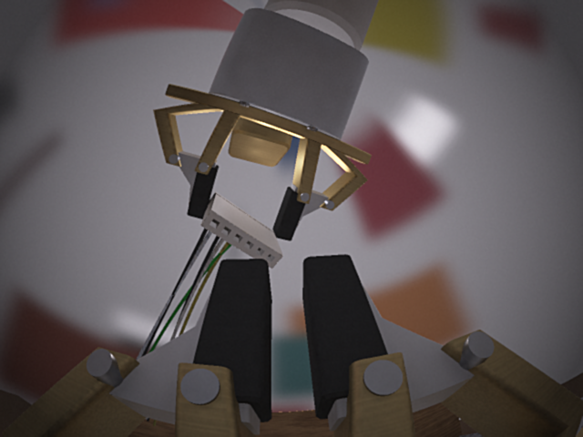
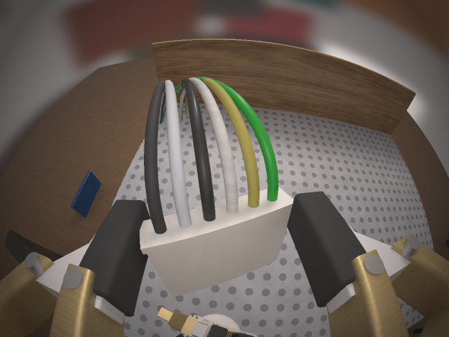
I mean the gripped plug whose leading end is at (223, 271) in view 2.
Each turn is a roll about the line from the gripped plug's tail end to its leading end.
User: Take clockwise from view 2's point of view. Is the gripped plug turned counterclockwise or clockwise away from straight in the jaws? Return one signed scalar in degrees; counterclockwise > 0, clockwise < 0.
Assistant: +20

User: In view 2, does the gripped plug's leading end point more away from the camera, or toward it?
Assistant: away

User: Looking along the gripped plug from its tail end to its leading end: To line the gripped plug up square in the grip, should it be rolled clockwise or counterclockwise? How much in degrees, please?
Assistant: clockwise, 20°
